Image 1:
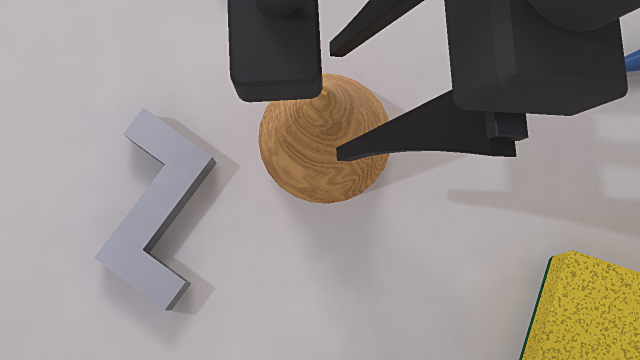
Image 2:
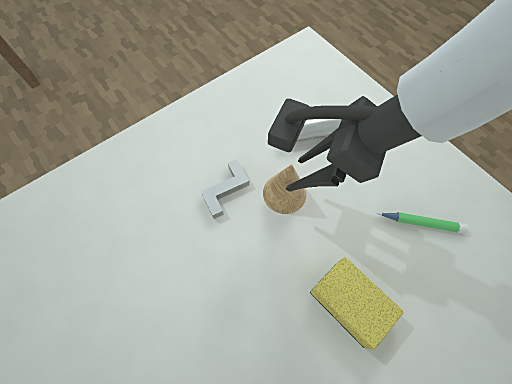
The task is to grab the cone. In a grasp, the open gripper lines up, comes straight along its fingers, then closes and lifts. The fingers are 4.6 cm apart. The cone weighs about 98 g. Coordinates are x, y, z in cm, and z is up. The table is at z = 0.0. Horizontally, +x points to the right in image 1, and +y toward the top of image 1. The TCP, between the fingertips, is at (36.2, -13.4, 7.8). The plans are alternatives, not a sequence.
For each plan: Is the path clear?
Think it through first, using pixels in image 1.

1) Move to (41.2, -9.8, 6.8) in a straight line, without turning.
Path of the gripper's tip: (338, 102) to (437, 38)
Height above the table: 7.8 cm to 6.8 cm
Nothing is in the way.
Answer: Yes

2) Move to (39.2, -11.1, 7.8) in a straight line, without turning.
Path of the gripper's tip: (338, 102) to (401, 57)
Height above the table: 7.8 cm to 7.8 cm
Nothing is in the way.
Answer: Yes
